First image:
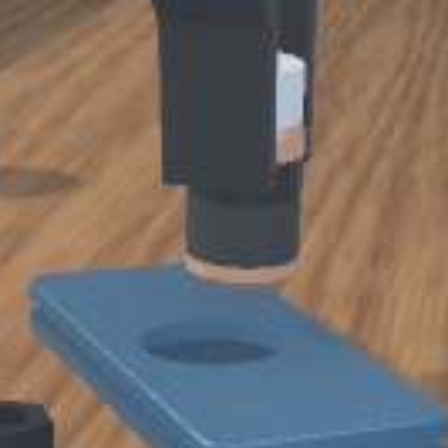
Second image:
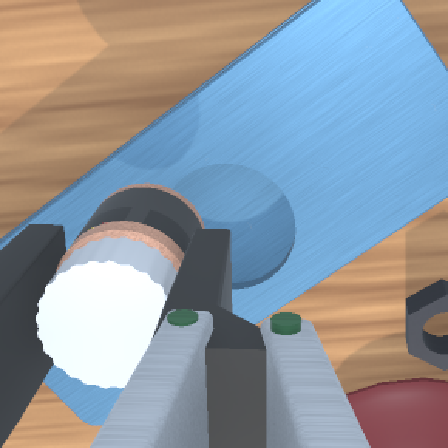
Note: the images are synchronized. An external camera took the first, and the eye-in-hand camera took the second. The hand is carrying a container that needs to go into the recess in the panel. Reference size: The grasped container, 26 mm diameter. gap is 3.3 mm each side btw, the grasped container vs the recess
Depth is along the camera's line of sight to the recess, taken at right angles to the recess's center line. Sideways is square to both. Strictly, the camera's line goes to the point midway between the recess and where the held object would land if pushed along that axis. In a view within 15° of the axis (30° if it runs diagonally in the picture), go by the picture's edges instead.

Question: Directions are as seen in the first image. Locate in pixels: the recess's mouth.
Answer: (211, 342)
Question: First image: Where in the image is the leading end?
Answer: (241, 273)
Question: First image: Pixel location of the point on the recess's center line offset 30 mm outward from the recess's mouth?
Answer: (211, 208)
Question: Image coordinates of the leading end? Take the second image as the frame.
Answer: (150, 236)
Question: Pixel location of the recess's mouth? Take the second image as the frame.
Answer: (228, 228)
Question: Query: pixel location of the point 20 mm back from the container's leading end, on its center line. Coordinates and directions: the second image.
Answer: (134, 268)
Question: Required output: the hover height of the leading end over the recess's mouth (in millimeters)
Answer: 11.7
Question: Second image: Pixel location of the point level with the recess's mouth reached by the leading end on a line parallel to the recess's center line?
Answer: (159, 218)
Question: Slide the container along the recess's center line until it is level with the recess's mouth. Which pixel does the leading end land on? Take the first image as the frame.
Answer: (240, 323)
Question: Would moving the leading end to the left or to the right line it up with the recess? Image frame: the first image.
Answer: left
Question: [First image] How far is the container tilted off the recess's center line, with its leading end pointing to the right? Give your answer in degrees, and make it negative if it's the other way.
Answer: -1
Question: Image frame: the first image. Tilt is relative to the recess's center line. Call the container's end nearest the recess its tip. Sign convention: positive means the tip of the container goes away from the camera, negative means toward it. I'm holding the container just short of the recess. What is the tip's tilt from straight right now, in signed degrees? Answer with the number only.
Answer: 3
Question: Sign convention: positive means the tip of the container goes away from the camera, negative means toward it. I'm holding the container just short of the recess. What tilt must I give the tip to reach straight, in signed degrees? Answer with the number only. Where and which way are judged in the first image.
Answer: -3
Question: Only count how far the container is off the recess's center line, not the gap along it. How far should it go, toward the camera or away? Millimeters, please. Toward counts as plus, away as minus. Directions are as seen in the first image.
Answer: +15.1 mm
